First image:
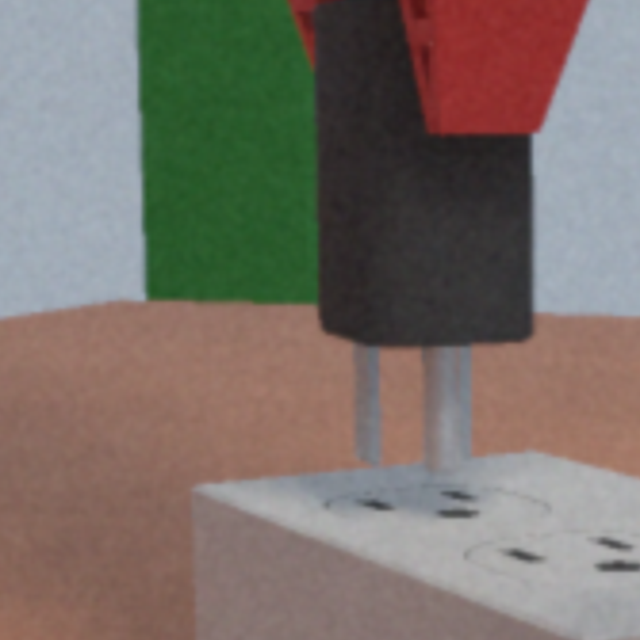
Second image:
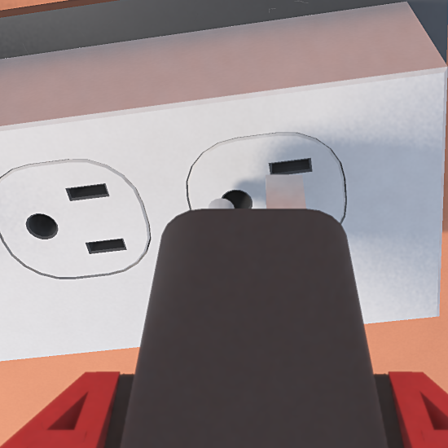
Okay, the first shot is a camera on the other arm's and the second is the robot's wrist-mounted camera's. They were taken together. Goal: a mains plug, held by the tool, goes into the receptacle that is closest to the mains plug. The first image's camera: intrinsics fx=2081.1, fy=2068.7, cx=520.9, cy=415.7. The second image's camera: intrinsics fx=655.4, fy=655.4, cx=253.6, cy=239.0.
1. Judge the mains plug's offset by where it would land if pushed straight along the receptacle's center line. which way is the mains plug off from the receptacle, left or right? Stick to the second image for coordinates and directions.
left
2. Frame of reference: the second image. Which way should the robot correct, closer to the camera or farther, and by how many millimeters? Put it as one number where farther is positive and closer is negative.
+2 mm
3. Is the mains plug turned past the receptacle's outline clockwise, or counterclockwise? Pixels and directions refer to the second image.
clockwise
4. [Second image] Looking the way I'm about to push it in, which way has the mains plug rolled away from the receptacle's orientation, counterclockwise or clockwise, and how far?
Clockwise, 8°.
